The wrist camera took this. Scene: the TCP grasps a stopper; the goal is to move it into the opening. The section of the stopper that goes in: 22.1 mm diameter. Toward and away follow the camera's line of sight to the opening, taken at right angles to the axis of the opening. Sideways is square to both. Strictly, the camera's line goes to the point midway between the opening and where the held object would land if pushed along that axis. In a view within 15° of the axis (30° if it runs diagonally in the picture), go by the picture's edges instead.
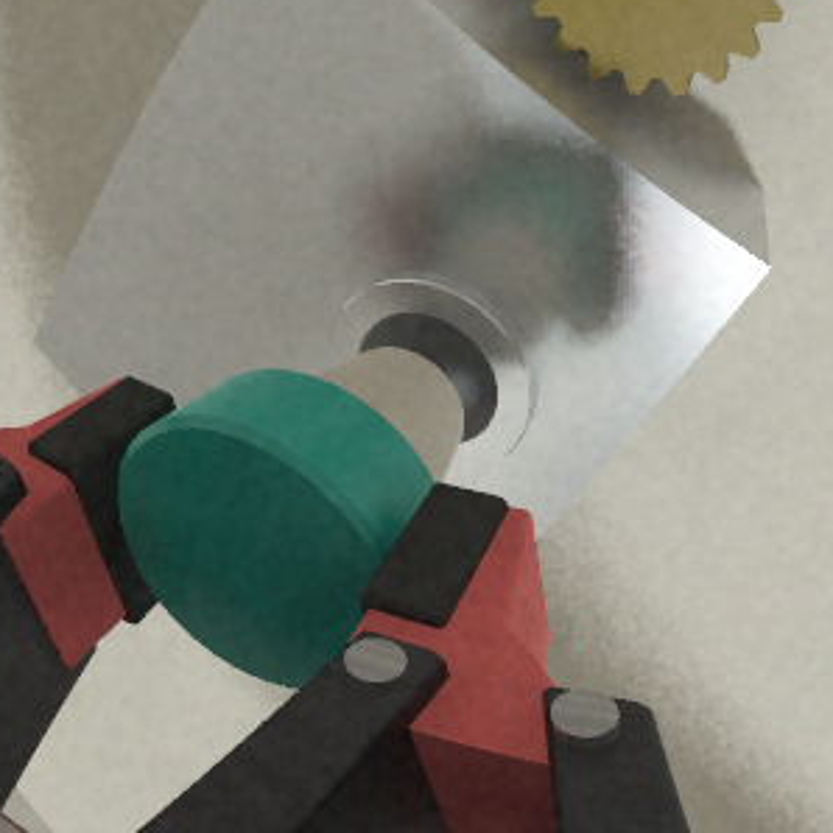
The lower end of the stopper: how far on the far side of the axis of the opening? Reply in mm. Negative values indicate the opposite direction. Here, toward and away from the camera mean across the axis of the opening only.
-1
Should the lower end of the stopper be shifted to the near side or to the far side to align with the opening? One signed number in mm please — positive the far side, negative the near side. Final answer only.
1
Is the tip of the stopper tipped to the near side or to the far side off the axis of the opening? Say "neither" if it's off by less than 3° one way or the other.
far side
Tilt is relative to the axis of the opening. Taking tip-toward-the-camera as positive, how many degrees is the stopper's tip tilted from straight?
-5 degrees
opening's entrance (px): [426, 380]
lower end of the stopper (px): [401, 408]
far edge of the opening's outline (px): [391, 424]
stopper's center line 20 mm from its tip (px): [347, 465]
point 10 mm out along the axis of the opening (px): [403, 409]
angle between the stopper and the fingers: 14°
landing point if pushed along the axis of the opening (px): [429, 374]
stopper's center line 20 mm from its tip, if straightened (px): [345, 477]
